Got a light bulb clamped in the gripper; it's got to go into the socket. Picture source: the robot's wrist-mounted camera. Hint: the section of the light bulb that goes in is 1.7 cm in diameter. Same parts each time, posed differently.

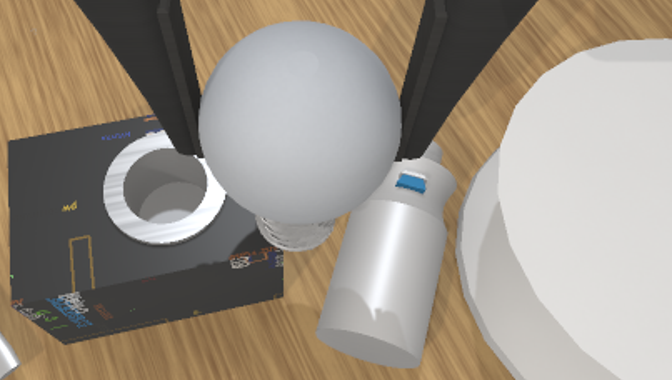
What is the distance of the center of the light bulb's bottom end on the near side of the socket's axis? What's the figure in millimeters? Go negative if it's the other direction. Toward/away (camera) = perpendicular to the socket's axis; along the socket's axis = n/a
+12.1
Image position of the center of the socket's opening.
(165, 184)
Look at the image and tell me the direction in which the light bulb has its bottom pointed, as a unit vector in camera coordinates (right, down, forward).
[-0.01, 0.48, 0.88]
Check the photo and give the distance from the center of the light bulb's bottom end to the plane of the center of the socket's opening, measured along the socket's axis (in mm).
0.3

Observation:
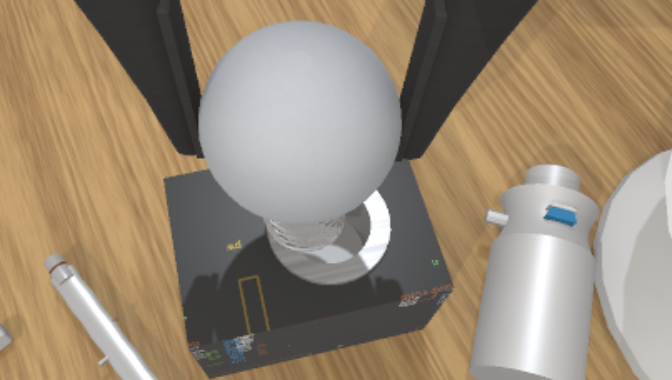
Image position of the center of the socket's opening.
(328, 222)
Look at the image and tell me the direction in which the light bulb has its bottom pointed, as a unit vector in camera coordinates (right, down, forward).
[0.04, 0.48, 0.88]
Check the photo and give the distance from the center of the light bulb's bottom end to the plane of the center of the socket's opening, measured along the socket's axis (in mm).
3.4

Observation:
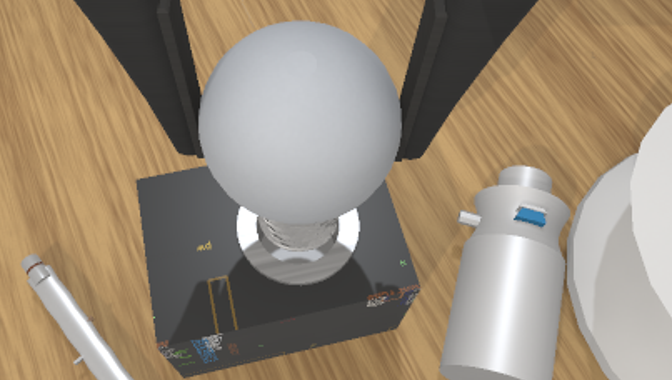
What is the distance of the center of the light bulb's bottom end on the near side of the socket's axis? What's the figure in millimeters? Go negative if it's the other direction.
0.0
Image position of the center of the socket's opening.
(297, 223)
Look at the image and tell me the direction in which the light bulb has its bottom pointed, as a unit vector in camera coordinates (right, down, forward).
[0.01, 0.47, 0.88]
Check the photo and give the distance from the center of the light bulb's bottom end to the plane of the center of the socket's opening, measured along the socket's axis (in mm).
4.9

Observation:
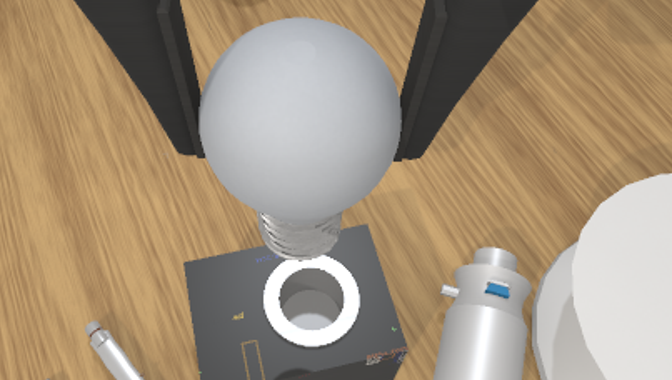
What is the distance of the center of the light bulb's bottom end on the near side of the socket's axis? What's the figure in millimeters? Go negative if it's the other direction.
+3.1
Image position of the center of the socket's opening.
(311, 298)
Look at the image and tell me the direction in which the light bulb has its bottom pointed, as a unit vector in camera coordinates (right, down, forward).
[0.02, 0.55, 0.84]
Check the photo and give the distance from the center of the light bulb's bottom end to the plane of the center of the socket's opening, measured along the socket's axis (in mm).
49.9

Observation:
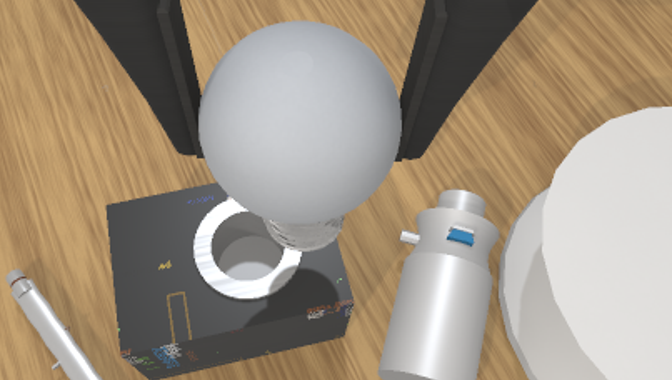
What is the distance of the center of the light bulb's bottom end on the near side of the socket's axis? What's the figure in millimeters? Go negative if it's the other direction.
+3.2
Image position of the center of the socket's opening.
(247, 245)
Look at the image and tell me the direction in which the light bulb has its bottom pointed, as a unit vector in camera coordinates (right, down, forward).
[0.04, 0.47, 0.88]
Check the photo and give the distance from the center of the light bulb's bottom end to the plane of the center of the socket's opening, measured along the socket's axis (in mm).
23.8

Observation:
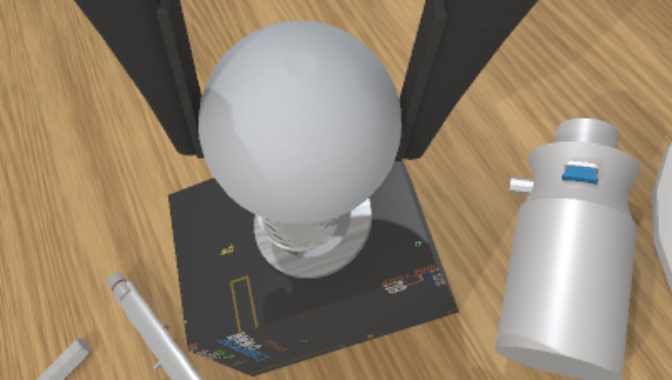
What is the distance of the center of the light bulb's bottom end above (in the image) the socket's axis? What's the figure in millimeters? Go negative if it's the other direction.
-1.2
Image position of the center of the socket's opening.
(310, 216)
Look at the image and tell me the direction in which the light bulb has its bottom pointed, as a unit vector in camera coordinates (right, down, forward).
[0.01, 0.47, 0.88]
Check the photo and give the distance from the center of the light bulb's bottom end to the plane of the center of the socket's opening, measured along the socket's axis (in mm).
4.8

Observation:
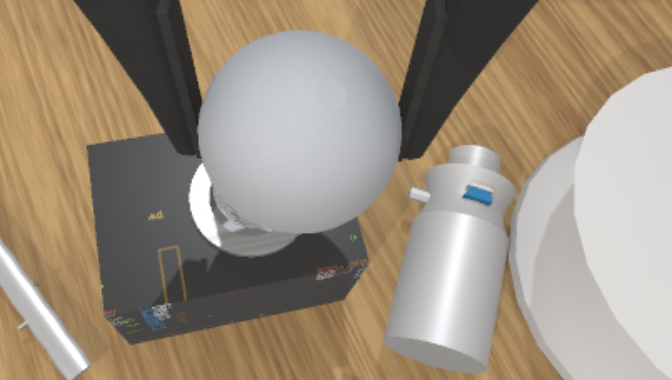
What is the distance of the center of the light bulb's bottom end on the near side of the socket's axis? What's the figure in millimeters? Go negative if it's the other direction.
-0.1
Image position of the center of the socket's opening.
(251, 195)
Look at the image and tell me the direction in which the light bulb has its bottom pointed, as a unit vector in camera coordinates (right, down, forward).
[-0.26, 0.30, 0.92]
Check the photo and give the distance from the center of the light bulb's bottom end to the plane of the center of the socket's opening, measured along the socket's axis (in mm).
3.2

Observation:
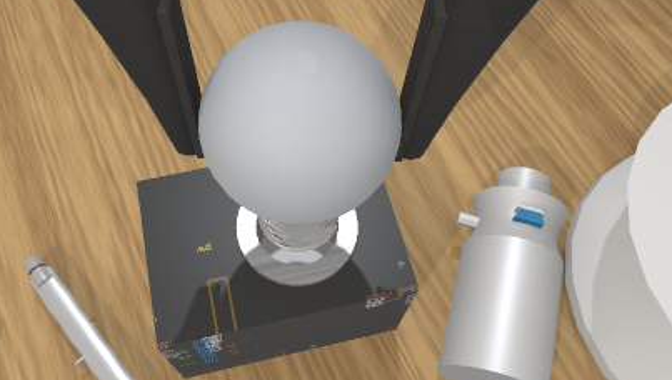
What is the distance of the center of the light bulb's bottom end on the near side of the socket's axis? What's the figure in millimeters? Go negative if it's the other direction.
+0.2
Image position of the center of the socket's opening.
(297, 225)
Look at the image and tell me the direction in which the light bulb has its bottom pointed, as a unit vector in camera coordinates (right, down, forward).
[0.01, 0.47, 0.88]
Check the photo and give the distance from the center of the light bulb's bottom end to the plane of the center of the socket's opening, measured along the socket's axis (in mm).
6.1
